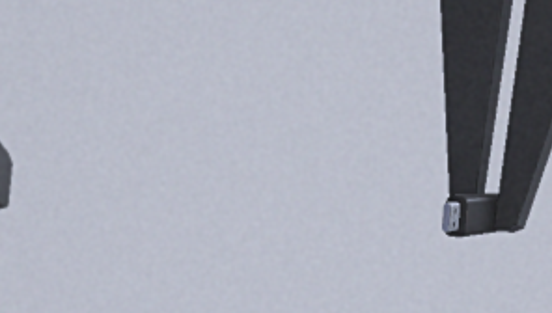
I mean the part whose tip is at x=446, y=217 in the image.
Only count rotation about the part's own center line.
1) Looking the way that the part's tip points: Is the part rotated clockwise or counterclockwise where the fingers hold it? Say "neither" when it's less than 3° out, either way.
neither
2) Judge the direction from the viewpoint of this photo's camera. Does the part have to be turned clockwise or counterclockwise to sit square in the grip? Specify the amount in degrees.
0°
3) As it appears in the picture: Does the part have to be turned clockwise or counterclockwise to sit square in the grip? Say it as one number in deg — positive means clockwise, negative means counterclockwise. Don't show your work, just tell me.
0
